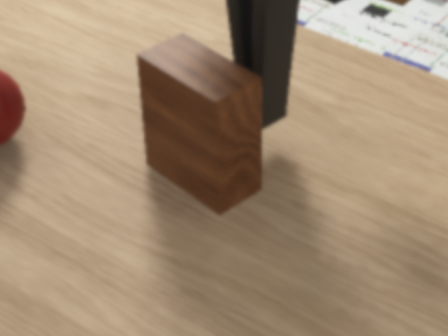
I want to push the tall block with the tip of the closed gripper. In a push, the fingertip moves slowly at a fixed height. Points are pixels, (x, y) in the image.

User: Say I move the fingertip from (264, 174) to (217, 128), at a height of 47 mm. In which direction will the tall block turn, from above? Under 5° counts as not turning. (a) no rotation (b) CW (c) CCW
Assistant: a
